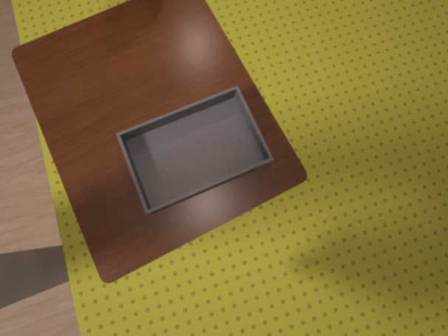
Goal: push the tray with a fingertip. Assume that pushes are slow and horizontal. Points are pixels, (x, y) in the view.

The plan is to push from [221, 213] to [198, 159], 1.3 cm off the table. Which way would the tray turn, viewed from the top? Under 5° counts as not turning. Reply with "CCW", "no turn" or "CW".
no turn
